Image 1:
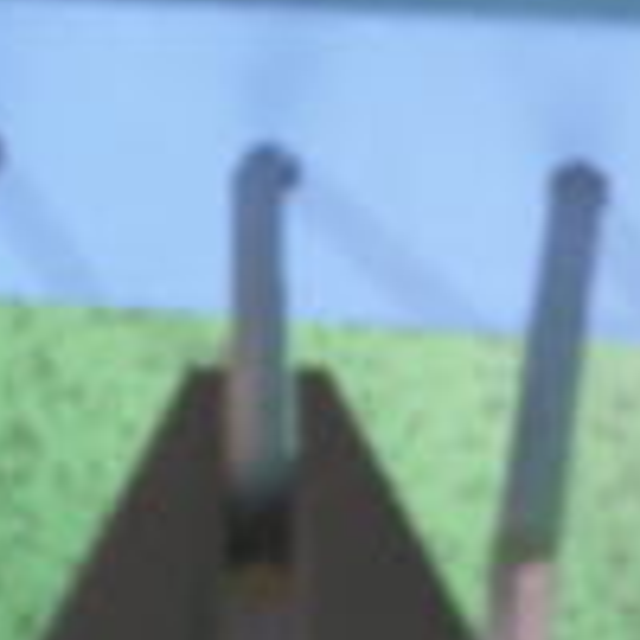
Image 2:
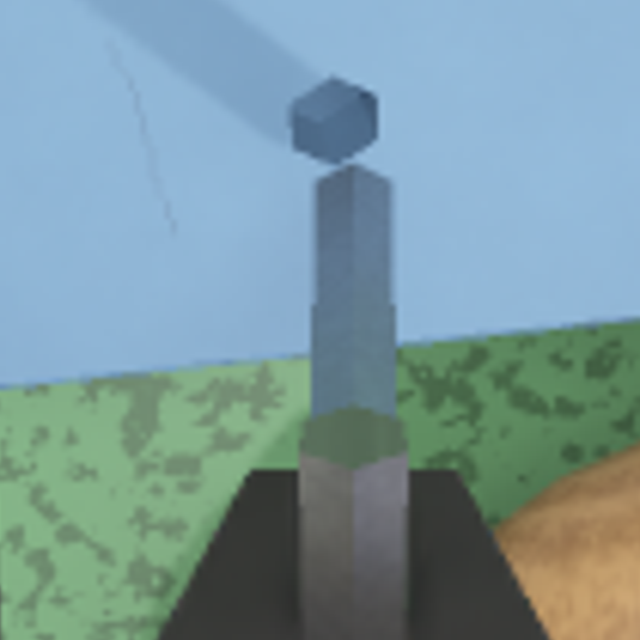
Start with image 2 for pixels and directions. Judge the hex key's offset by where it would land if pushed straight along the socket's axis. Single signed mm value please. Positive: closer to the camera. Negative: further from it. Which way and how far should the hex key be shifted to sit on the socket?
1.6
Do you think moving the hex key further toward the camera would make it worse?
No
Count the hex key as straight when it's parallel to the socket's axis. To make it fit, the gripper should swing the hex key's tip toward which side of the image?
Left
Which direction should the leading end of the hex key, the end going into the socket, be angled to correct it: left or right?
left
